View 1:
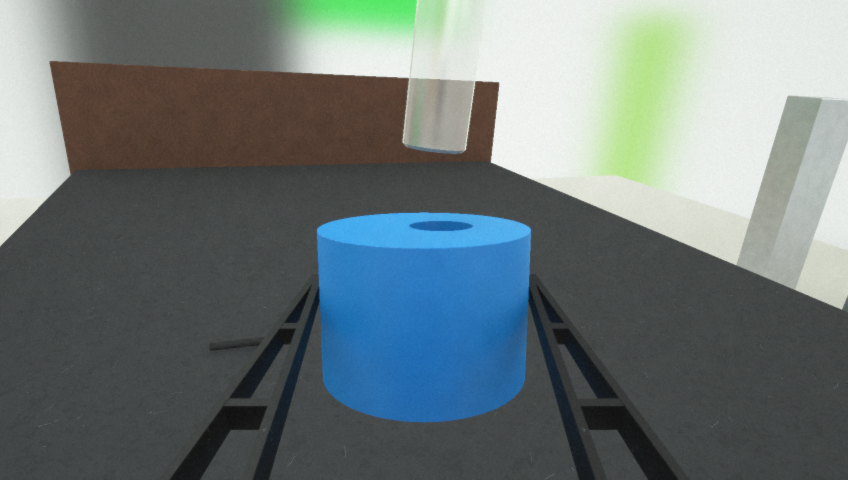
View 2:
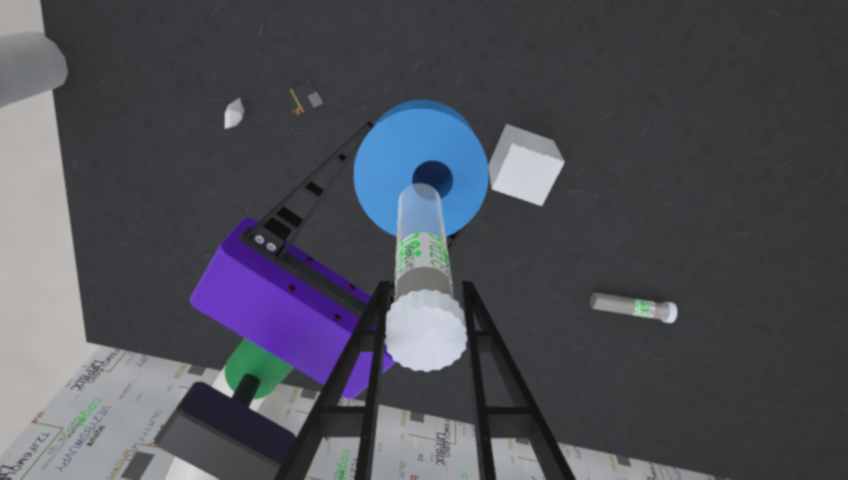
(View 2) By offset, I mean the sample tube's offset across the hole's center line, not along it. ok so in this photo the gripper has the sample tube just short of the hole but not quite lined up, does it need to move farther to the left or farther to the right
farther to the right
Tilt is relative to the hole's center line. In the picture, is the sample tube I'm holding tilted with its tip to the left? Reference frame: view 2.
Yes
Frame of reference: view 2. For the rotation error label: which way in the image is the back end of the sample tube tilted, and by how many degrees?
Right, 2°
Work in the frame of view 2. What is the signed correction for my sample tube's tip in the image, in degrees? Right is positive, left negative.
2°
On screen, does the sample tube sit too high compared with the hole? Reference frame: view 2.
No
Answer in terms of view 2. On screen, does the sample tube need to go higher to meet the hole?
Yes
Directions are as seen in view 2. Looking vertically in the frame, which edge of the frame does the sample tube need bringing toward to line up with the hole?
The top edge
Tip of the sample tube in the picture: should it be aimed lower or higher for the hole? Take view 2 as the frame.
lower
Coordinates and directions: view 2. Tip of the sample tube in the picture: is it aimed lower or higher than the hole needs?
higher
